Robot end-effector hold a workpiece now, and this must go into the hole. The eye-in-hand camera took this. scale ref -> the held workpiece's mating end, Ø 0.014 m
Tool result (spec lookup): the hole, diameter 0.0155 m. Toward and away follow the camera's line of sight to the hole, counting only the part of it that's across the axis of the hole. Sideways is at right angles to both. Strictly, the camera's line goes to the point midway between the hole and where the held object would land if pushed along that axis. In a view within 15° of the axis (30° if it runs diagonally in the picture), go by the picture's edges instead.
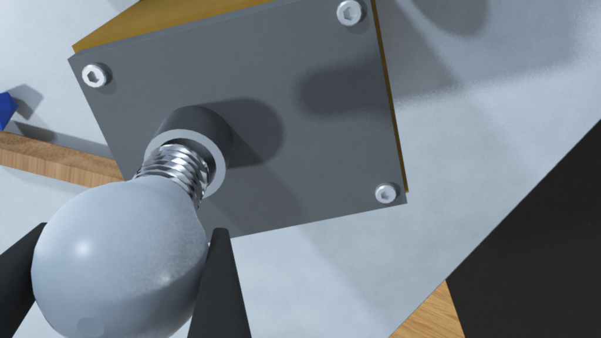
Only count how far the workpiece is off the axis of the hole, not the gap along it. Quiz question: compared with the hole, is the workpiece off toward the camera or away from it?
Toward it
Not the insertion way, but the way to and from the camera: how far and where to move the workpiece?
8.9 mm farther from the camera
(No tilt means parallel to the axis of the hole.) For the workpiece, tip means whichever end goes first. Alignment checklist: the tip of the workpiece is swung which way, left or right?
right
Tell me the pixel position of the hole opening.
[184, 166]
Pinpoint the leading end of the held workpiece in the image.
[178, 172]
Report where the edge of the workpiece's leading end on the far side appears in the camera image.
[167, 195]
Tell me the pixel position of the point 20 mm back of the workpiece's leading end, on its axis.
[146, 227]
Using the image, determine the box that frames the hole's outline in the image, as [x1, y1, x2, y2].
[153, 138, 216, 192]
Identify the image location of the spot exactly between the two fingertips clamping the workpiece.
[138, 240]
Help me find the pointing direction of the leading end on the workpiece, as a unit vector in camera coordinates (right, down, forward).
[0.06, -0.47, 0.88]
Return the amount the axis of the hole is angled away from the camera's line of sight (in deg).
31
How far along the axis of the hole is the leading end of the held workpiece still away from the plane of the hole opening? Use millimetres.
17.7 mm
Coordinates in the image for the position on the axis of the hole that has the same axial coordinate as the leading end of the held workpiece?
[167, 205]
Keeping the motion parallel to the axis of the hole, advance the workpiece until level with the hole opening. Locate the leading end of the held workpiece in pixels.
[194, 135]
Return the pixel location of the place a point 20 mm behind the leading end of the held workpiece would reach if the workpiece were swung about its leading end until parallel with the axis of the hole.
[152, 227]
